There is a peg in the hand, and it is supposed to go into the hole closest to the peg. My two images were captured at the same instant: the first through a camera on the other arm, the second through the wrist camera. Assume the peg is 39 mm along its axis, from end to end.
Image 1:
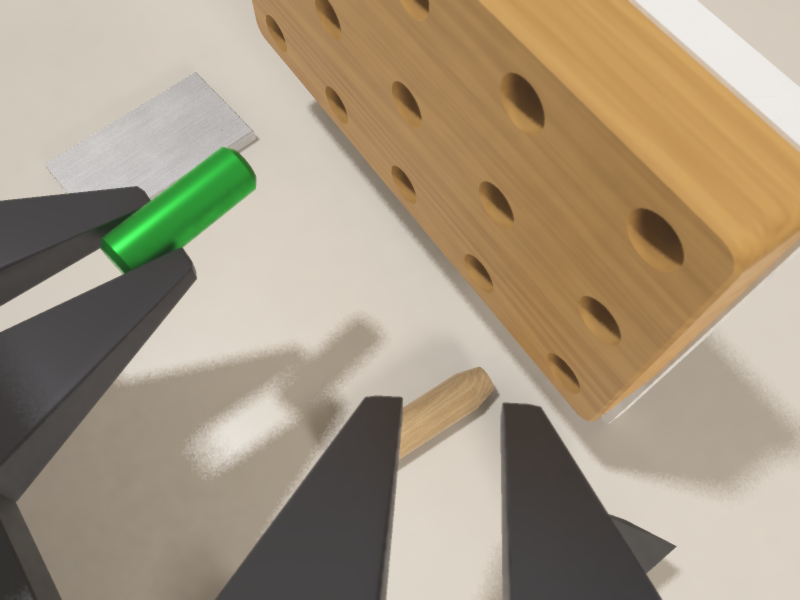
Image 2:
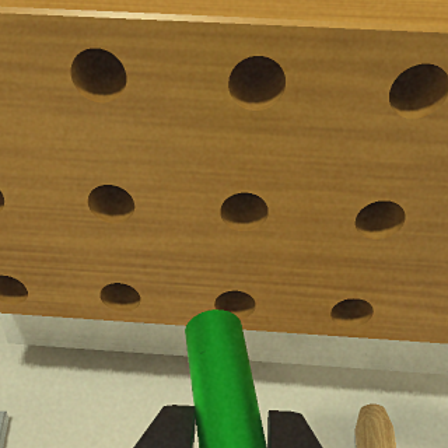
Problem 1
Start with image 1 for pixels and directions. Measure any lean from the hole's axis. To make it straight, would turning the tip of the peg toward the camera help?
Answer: Yes

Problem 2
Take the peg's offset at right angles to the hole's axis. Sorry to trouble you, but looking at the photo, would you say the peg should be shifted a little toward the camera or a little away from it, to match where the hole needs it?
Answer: toward

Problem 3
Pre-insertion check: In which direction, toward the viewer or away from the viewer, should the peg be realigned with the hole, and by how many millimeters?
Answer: Toward the viewer, 1.7 mm

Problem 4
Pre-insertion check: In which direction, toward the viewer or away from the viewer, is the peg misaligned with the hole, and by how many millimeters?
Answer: Away from the viewer, 1.7 mm

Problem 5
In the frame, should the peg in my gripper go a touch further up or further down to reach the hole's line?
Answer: down

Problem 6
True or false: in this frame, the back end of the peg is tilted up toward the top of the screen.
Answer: False
